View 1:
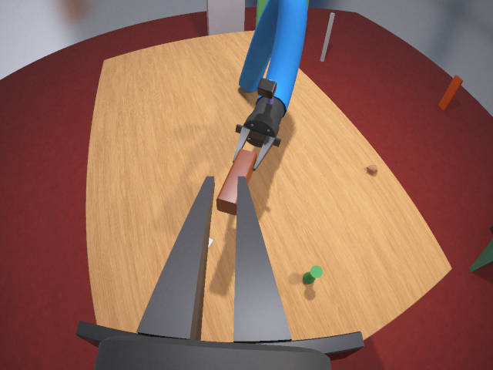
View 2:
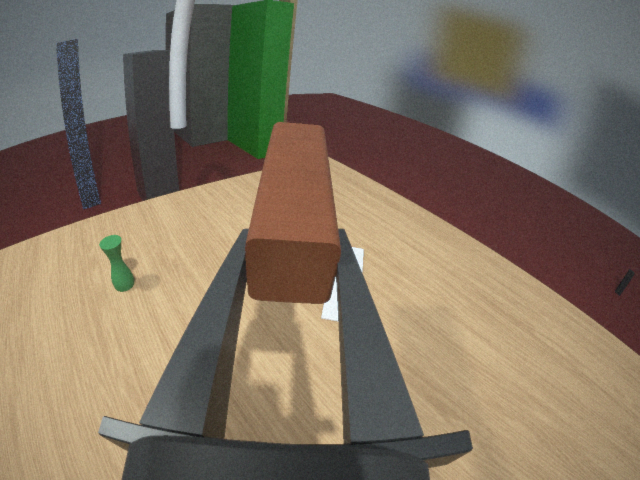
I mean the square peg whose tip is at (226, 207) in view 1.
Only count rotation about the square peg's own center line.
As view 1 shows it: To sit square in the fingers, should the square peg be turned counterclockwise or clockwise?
clockwise
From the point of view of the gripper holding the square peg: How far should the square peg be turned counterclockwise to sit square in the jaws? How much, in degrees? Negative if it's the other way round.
6
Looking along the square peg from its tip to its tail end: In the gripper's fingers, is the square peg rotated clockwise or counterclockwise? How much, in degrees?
counterclockwise, 6°
